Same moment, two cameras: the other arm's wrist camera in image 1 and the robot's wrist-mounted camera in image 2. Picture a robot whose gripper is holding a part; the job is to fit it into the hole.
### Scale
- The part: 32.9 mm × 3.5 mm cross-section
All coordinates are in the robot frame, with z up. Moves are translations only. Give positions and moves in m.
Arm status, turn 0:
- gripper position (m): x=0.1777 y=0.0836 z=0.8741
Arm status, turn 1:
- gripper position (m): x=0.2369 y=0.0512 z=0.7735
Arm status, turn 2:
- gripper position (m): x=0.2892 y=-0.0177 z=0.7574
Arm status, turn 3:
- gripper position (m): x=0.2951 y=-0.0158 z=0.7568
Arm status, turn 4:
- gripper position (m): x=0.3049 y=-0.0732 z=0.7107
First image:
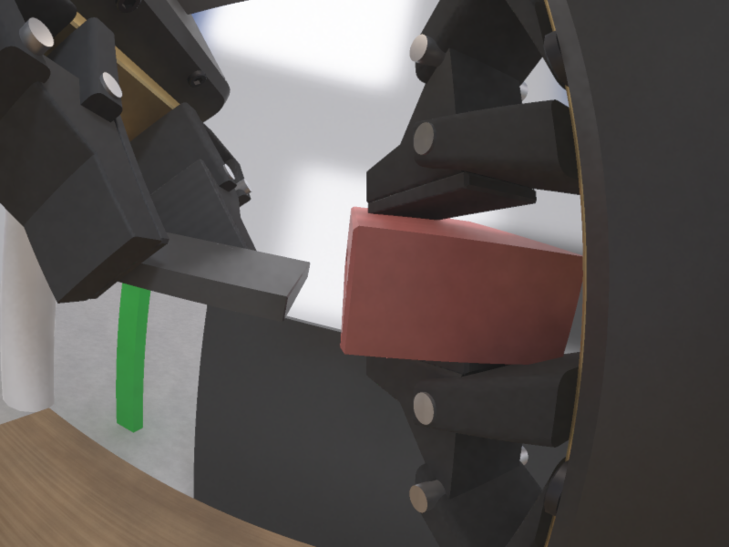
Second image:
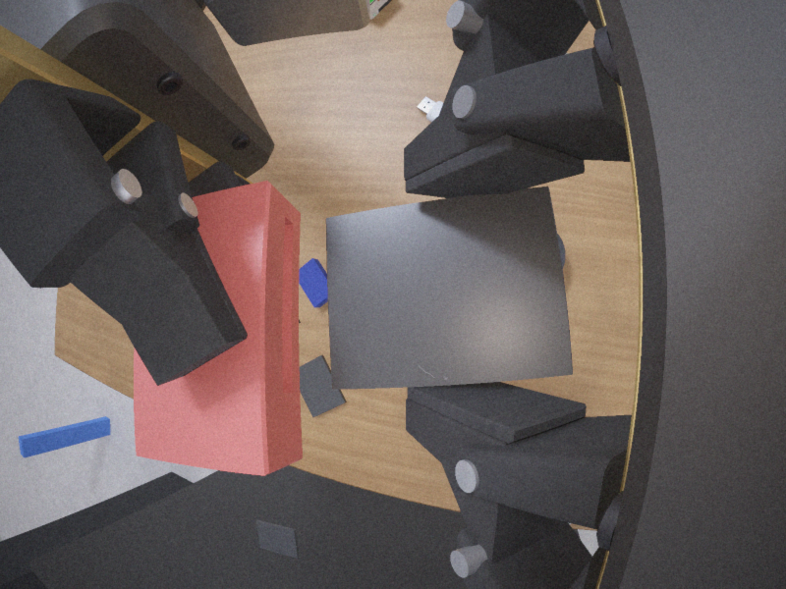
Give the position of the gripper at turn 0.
x=0.1777 y=0.0836 z=0.8741
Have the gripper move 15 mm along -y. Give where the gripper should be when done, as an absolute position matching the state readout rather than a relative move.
x=0.3049 y=-0.0882 z=0.7107
